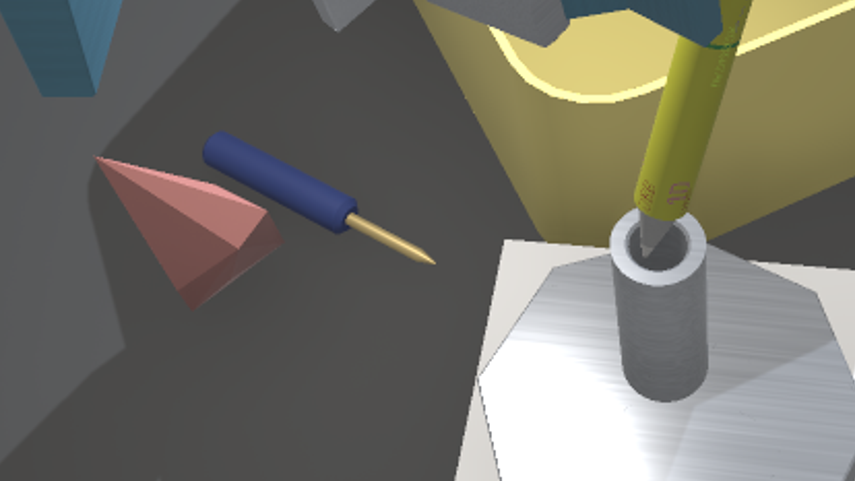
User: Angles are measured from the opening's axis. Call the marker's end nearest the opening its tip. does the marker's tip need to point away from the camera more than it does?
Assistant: yes

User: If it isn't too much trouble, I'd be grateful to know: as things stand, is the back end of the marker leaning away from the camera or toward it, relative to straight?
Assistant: Away

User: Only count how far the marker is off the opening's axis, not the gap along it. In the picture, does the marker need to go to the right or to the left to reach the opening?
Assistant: It needs to go to the right.

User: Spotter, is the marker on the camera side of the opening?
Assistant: Yes

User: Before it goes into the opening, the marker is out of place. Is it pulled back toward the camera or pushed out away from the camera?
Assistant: Pulled back

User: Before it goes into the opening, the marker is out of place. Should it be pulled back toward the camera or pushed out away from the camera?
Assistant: Pushed out

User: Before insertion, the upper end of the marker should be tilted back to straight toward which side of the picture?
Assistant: Left
